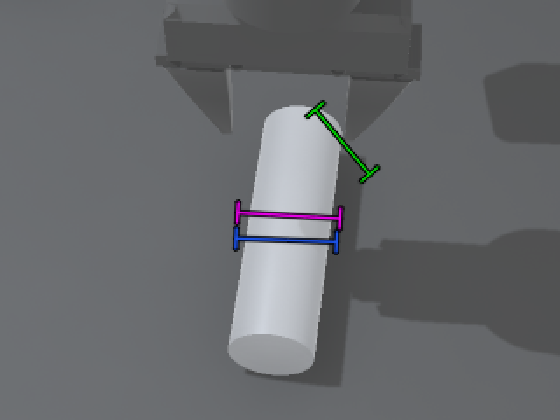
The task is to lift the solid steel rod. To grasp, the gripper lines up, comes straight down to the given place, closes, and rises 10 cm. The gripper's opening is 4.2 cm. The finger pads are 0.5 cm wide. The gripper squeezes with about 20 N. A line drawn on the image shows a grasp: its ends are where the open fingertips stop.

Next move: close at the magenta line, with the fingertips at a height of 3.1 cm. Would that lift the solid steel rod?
No
